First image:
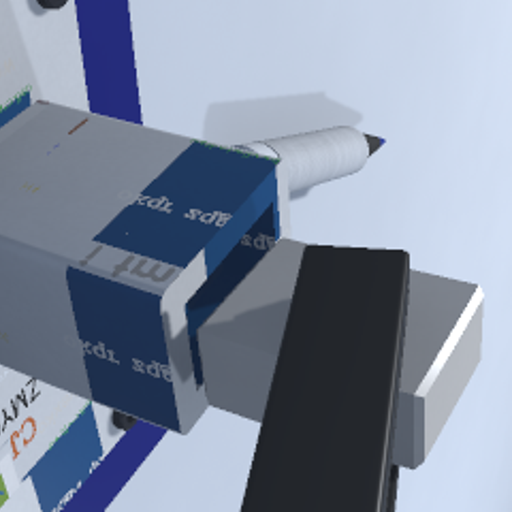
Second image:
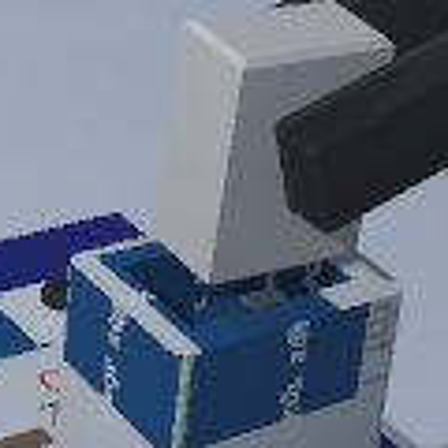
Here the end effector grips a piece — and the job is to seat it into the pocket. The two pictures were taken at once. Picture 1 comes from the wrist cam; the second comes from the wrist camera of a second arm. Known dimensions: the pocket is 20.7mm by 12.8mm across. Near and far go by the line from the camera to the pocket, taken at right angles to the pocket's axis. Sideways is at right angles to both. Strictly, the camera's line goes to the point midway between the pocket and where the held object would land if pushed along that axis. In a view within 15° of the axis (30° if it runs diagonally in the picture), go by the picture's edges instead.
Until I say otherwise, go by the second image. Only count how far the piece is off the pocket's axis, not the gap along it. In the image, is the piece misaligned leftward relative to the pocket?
No
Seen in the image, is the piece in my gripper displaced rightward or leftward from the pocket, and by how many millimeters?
Rightward, 1 mm
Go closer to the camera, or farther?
Closer.
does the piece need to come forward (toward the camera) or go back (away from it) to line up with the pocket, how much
forward, 2 mm
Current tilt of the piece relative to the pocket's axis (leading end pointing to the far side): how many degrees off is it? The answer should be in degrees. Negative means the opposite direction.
0
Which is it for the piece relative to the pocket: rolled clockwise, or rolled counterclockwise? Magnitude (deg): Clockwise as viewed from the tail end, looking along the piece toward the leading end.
1° clockwise
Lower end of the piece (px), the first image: (240, 317)
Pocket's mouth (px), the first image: (235, 294)
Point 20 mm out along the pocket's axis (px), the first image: (400, 339)
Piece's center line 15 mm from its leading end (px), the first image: (363, 353)
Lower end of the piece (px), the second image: (253, 248)
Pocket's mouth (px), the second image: (238, 273)
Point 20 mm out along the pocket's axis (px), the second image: (259, 100)
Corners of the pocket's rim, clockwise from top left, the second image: (120, 266), (281, 224), (354, 280), (190, 327)
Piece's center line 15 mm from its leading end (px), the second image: (275, 120)
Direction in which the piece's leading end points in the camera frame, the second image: [-0.16, 0.91, 0.39]
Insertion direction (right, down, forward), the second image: [-0.13, 0.91, 0.39]
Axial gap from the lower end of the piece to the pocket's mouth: 2 mm
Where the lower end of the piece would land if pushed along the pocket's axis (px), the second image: (251, 263)
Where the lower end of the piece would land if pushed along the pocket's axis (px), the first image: (226, 313)
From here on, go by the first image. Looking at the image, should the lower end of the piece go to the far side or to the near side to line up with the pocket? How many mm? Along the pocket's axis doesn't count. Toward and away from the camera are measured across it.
1 mm to the far side
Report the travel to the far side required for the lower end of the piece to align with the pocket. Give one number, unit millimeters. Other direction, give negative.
1
